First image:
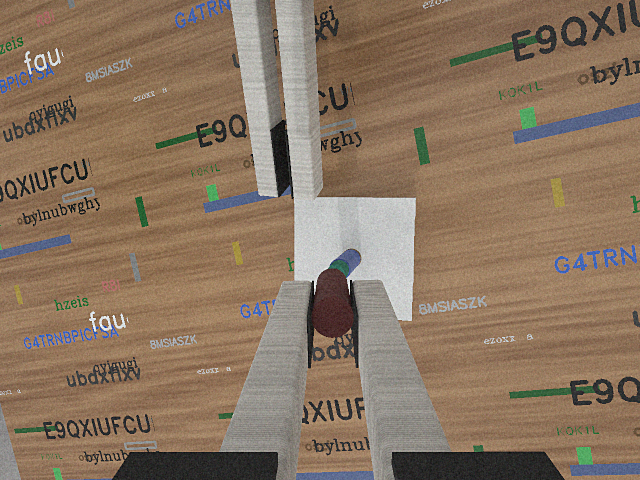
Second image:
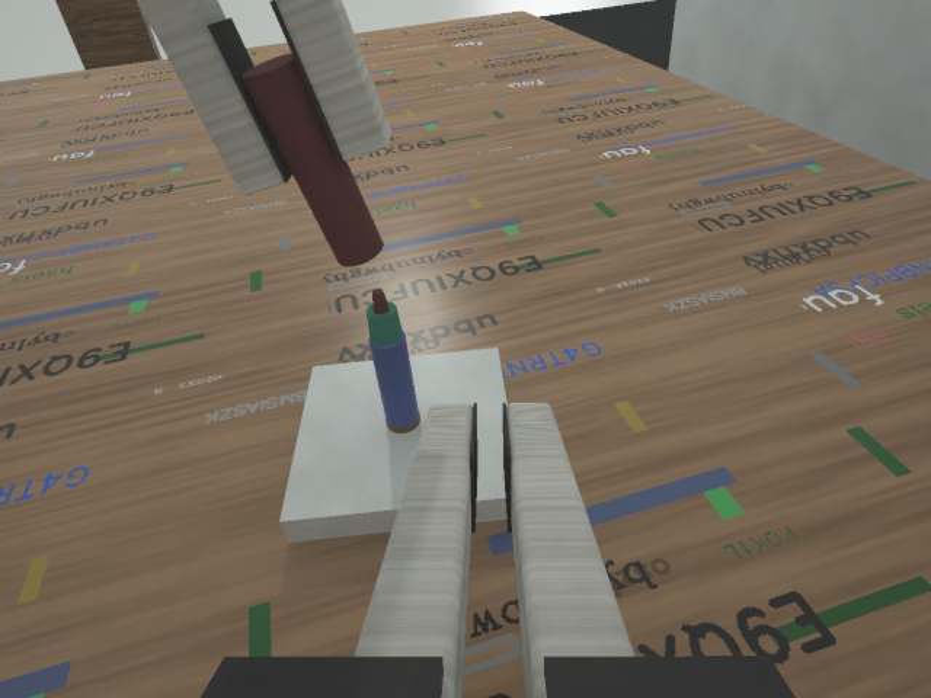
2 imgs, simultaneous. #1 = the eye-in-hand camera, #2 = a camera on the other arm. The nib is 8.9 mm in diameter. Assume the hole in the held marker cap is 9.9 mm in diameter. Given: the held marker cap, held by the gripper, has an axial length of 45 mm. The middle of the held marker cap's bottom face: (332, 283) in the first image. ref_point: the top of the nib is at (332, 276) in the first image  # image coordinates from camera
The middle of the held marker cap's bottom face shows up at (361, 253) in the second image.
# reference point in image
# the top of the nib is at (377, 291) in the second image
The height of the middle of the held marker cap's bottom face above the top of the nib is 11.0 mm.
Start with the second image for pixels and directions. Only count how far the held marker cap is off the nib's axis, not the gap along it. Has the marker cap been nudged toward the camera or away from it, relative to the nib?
Away from it
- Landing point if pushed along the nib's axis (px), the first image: (337, 277)
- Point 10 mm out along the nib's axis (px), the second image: (370, 256)
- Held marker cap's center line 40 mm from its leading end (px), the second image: (282, 90)
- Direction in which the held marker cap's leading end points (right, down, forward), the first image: [0.03, -0.11, 0.99]
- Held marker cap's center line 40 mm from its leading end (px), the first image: (332, 312)
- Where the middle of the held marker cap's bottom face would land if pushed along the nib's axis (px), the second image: (369, 291)
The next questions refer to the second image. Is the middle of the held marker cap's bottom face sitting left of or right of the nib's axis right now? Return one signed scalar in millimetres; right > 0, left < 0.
-2.1
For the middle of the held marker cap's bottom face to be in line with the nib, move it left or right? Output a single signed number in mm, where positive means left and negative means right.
-2.1
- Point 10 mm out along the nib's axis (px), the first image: (327, 281)
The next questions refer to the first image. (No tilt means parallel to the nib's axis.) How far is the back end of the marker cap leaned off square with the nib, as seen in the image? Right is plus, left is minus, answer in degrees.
13°
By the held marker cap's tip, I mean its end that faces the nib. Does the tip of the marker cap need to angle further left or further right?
Further right
